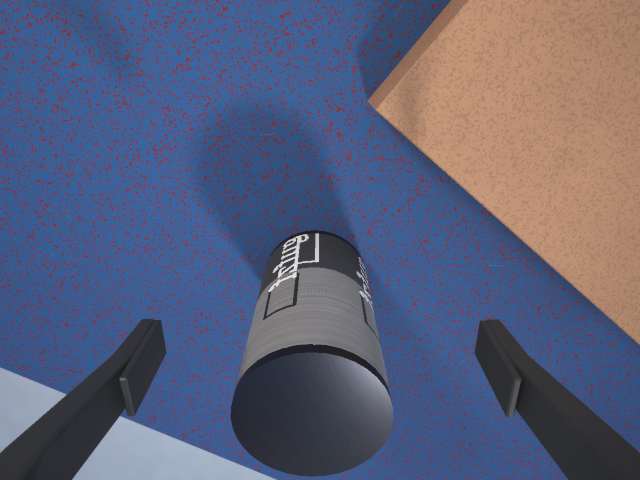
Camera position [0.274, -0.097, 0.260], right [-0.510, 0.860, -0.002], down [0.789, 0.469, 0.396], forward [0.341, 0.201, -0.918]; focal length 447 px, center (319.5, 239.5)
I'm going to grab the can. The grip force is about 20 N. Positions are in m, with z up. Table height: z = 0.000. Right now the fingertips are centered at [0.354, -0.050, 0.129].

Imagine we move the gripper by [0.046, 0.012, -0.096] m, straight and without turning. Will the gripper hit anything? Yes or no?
Yes

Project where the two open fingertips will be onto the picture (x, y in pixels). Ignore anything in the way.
[204, 303] and [391, 303]

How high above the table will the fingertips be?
0.032 m

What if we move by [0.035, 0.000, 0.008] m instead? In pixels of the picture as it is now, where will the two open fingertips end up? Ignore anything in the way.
[119, 419] and [422, 419]

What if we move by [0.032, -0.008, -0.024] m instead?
[136, 347] and [396, 348]

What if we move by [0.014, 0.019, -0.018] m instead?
[209, 355] and [478, 355]

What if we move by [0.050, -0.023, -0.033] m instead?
[97, 351] and [342, 351]

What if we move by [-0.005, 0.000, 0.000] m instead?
[169, 326] and [485, 326]

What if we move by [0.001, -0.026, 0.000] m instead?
[93, 305] and [415, 305]

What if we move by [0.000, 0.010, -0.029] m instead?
[208, 305] and [472, 305]

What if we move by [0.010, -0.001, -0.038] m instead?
[182, 299] and [433, 300]
